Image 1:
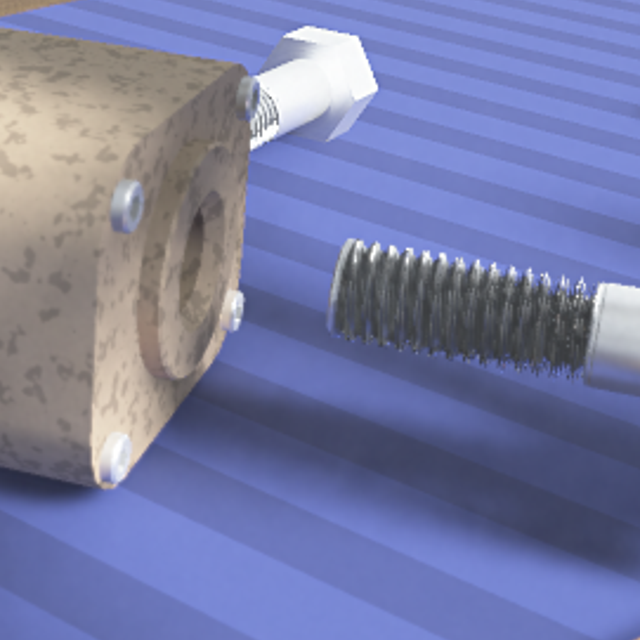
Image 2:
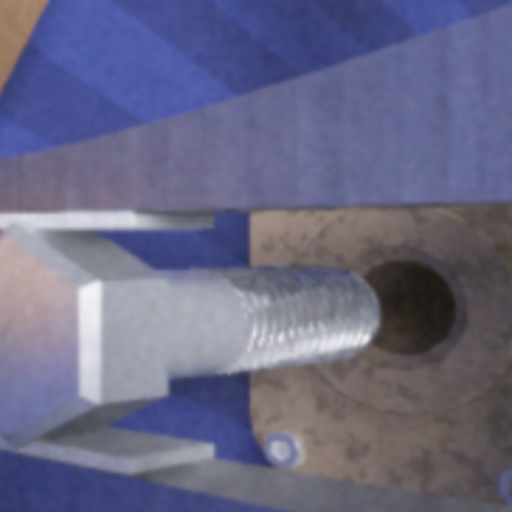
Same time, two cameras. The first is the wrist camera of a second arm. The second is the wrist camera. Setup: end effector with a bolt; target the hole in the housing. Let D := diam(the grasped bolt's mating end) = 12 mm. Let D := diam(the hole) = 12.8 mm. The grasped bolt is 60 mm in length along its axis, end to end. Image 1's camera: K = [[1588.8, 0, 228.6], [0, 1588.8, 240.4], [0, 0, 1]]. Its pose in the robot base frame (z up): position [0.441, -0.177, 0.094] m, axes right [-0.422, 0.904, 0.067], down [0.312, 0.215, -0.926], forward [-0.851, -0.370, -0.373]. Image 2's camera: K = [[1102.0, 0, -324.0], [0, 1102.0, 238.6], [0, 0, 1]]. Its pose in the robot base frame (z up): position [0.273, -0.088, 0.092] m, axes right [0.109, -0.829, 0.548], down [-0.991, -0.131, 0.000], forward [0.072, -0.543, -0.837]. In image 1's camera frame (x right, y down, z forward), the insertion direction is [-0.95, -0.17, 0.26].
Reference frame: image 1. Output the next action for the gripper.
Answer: It's lined up and straight, so push it straight in.
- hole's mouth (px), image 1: [202, 261]
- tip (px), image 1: [339, 287]
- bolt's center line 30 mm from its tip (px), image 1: [605, 336]
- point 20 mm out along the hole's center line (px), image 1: [369, 292]
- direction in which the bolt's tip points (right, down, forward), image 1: [-0.95, -0.17, 0.26]
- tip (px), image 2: [331, 312]
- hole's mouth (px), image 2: [394, 307]
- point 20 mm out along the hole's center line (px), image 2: [316, 313]
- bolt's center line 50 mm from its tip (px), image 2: [75, 330]
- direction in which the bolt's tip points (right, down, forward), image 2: [0.84, 0.00, 0.55]
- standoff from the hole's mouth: 16 mm
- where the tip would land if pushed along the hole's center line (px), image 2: [394, 307]
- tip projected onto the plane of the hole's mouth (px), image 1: [202, 261]
